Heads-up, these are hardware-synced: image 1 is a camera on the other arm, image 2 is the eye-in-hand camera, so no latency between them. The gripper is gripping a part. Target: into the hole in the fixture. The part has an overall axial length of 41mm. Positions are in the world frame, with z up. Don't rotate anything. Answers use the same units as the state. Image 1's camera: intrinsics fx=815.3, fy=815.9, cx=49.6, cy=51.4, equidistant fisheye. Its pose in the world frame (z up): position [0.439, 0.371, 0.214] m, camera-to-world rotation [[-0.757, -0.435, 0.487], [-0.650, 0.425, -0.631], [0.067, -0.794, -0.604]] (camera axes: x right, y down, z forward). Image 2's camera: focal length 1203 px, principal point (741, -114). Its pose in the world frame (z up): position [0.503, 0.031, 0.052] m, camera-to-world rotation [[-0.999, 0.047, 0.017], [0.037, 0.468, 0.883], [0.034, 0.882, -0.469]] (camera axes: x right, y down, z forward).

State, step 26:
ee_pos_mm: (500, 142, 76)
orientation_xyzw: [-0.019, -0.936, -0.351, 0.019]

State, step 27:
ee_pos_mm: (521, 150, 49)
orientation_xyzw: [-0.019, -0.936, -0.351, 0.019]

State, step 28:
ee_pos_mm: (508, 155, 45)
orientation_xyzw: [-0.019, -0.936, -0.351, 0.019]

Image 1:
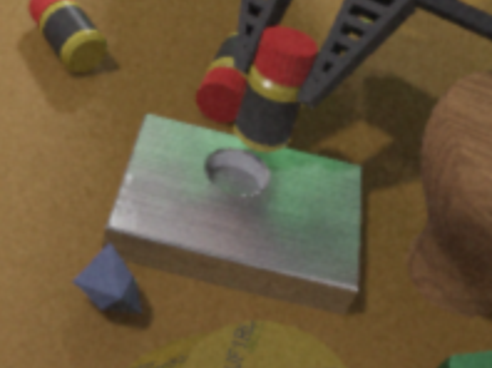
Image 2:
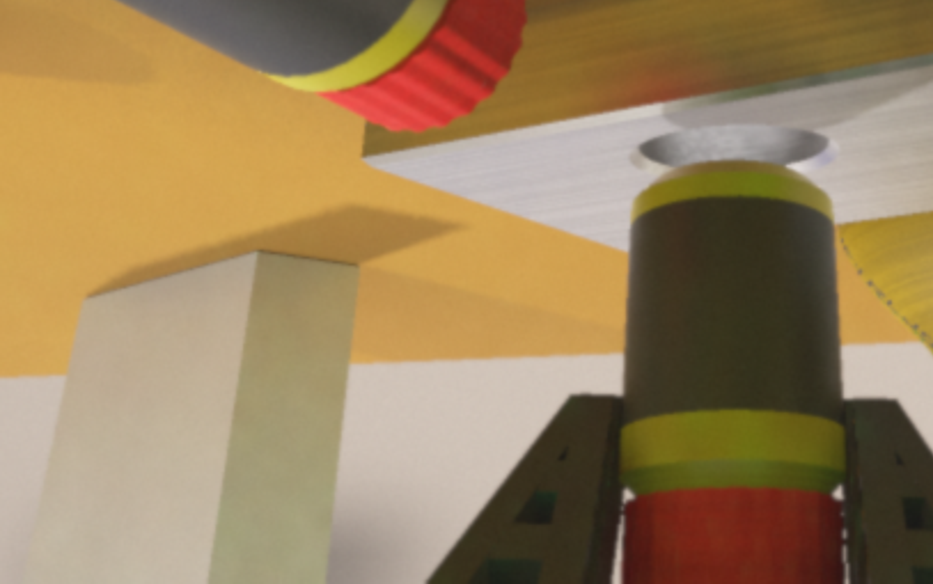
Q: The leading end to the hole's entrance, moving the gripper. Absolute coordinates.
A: (508, 168, 38)
